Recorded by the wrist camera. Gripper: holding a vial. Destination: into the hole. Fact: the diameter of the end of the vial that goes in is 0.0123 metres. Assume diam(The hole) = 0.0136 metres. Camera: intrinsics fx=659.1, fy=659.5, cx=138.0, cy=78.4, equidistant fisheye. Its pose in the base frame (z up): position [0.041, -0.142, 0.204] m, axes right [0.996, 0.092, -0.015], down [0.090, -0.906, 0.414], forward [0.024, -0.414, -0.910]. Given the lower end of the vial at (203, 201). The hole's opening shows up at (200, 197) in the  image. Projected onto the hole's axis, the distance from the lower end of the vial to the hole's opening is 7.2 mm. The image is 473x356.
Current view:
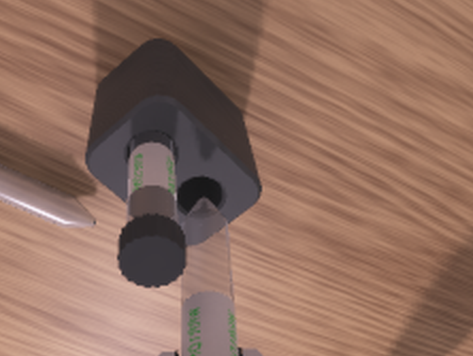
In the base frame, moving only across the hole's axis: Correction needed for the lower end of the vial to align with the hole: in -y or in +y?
-y
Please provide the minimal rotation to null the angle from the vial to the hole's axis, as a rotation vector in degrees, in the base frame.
[-2, 2, 0]
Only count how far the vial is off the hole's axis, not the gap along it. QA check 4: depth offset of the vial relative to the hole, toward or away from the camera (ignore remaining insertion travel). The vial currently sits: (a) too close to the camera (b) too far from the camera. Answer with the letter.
a
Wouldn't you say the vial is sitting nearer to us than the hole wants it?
Yes
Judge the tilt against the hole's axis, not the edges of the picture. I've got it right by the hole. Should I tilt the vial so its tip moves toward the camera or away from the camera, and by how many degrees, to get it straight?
Tip away from the camera, 2°
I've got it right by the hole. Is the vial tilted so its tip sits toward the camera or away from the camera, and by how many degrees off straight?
Tip toward the camera, 2°
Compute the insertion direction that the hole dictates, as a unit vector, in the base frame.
[0.00, 0.00, -1.00]
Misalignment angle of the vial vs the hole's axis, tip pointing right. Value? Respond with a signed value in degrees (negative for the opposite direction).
+3
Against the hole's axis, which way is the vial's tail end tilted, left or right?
Left
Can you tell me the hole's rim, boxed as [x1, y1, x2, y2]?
[177, 178, 223, 215]
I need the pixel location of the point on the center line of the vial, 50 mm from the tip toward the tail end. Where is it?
(209, 335)
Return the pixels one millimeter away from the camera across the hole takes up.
2.8
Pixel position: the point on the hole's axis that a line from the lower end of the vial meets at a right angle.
(202, 211)
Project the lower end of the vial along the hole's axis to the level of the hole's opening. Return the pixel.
(202, 187)
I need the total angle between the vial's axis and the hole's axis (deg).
3 degrees
